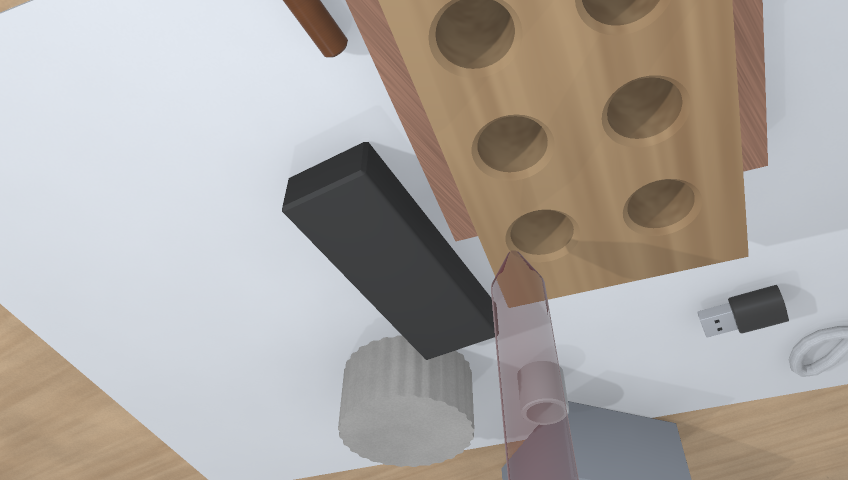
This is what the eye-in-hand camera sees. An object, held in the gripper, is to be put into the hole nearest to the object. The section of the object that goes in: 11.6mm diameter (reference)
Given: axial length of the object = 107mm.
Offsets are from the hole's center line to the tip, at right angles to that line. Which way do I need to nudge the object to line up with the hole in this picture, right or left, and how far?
Right, 7 mm

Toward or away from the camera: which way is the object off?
Toward the camera

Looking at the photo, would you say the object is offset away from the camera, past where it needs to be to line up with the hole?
No

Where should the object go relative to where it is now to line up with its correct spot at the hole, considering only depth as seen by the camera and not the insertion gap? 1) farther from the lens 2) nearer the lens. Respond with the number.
1

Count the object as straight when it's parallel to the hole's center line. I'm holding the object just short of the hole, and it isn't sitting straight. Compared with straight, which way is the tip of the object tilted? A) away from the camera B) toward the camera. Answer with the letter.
A

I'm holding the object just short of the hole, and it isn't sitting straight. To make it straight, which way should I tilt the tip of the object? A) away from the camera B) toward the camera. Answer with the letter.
B
